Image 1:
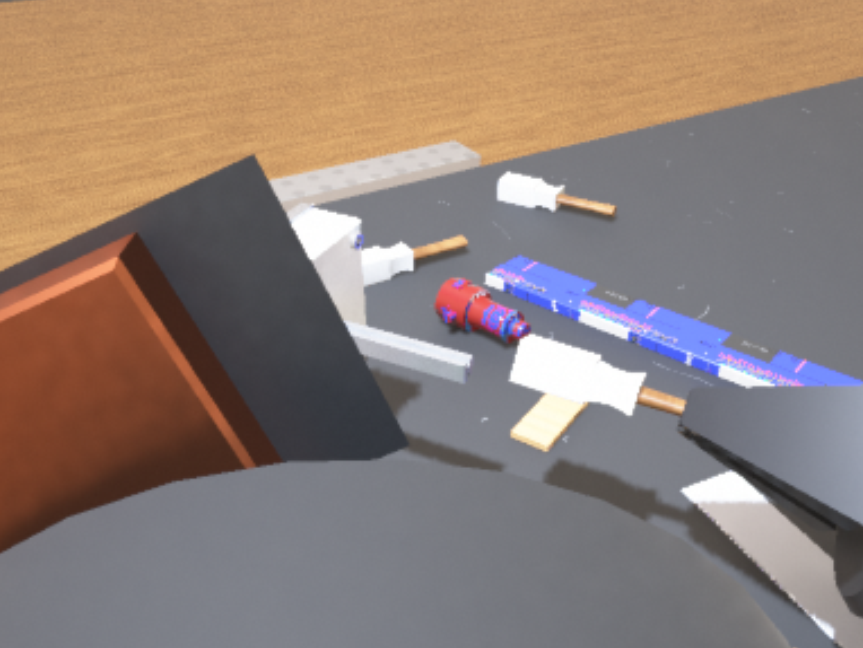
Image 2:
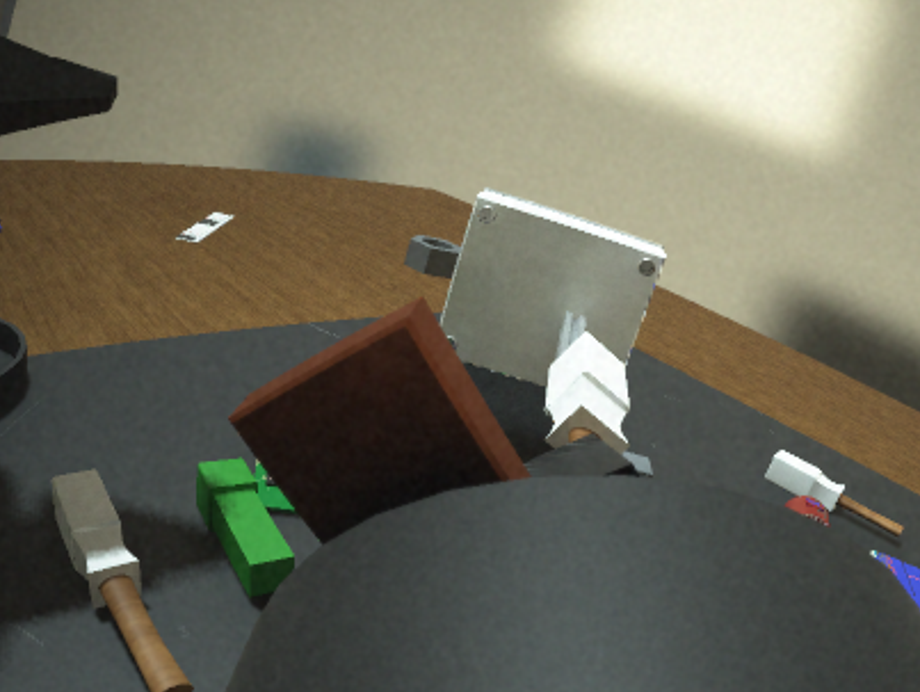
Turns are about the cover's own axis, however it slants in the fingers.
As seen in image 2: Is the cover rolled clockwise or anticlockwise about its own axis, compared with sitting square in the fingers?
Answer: Anticlockwise

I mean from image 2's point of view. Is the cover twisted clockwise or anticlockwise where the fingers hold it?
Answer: Anticlockwise

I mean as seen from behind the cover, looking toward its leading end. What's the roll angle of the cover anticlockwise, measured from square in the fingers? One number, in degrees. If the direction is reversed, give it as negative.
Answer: 21

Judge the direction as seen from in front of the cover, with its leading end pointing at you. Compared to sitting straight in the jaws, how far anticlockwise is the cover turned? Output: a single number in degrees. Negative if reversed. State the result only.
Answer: -21
